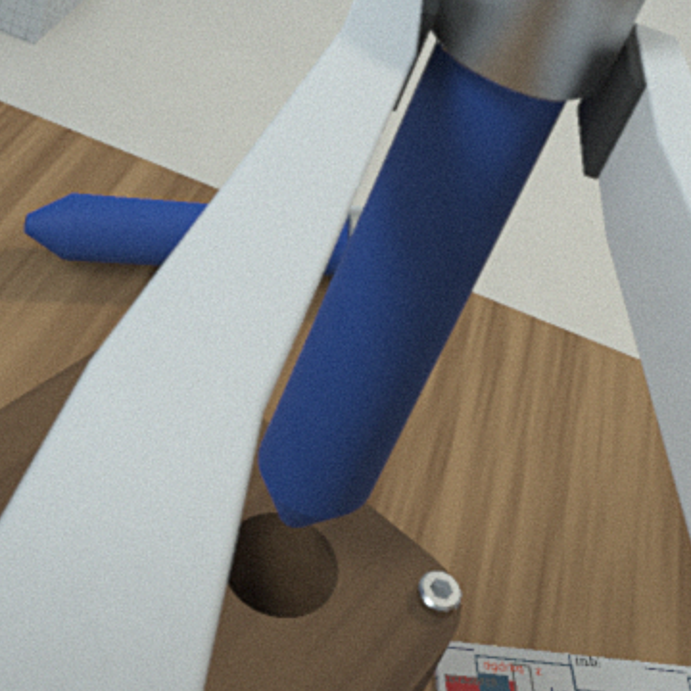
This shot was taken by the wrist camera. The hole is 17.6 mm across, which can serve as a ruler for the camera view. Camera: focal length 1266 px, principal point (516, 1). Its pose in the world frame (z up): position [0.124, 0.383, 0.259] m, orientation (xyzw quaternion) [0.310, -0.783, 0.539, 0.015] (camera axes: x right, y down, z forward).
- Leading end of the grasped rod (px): (294, 513)
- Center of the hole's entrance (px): (280, 563)
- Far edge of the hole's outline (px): (299, 518)
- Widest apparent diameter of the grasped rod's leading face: 33 px
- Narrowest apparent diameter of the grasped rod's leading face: 27 px
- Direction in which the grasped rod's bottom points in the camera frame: [-0.38, 0.83, 0.42]
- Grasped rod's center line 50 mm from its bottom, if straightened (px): (407, 251)

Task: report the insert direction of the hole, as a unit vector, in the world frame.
[0.00, 0.00, -1.00]

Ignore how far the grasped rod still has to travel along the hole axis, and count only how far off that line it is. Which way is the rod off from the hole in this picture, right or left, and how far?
Left, 1 mm

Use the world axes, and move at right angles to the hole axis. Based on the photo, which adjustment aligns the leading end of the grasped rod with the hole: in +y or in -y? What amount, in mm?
0 mm

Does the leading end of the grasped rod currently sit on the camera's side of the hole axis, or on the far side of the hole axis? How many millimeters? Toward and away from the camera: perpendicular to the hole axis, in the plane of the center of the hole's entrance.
0 mm

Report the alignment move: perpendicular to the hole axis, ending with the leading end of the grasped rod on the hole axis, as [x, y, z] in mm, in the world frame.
[-1.0, -0.2, 0.0]

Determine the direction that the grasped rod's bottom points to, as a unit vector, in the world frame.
[0.02, 0.01, -1.00]

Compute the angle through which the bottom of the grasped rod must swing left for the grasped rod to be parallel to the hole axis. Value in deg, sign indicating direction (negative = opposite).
-1

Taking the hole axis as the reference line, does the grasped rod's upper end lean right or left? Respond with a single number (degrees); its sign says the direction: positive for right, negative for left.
+1
